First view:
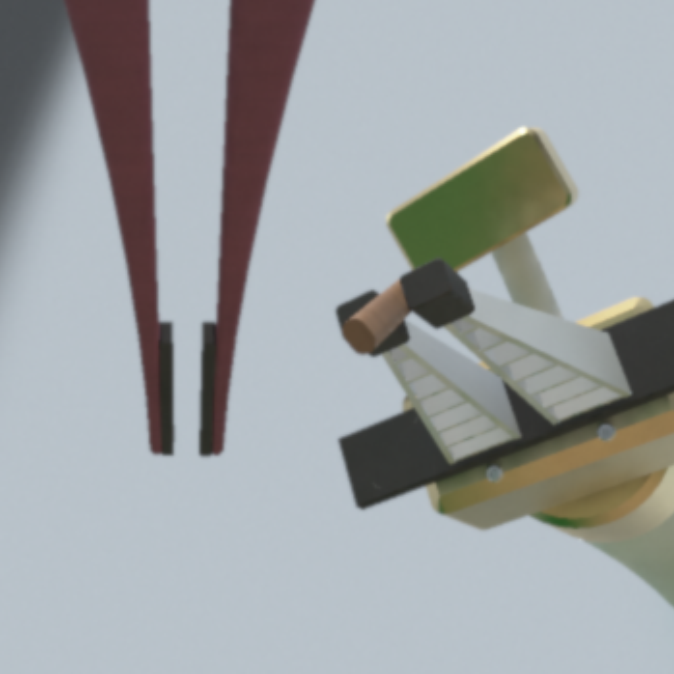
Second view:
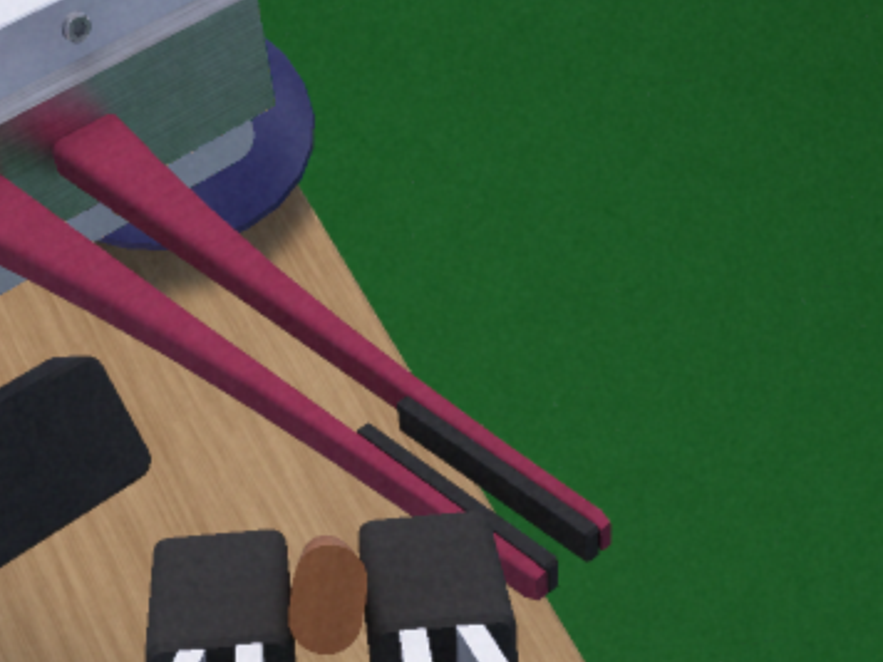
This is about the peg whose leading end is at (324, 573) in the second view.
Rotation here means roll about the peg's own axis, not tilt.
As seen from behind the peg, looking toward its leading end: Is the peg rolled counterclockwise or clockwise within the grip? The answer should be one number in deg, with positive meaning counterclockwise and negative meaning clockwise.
-12
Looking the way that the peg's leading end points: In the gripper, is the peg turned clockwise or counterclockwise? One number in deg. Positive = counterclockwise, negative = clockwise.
-12
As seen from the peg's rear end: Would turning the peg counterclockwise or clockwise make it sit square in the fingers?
counterclockwise
